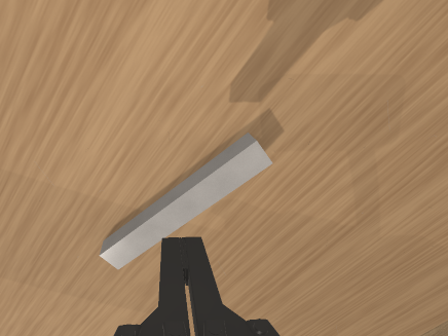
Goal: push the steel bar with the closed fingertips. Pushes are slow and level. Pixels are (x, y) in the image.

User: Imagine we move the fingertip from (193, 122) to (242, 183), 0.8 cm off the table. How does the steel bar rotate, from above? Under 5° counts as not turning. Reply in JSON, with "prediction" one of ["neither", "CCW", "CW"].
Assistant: {"prediction": "CW"}
